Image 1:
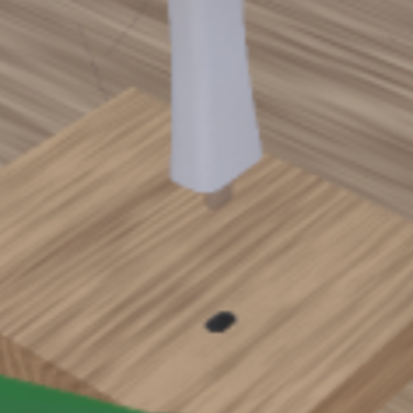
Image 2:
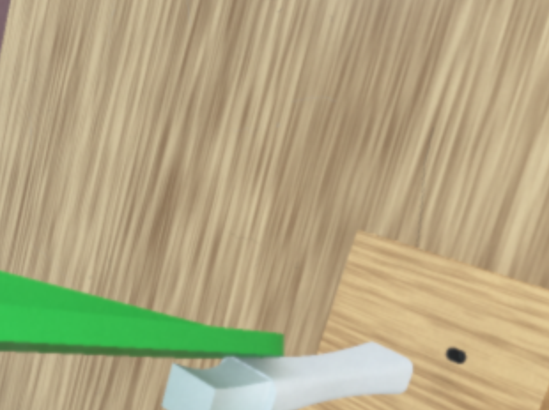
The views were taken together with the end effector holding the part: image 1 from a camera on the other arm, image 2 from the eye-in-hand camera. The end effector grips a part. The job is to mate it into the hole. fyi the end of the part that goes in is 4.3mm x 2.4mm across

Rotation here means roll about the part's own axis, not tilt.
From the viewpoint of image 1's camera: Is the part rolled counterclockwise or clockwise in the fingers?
clockwise

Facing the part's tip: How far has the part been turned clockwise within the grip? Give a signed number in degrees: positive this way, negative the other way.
-25

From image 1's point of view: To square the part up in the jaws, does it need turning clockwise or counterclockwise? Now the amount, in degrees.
counterclockwise, 25°

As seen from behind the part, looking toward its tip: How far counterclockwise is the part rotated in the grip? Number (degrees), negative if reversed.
-25

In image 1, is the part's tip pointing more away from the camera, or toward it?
away
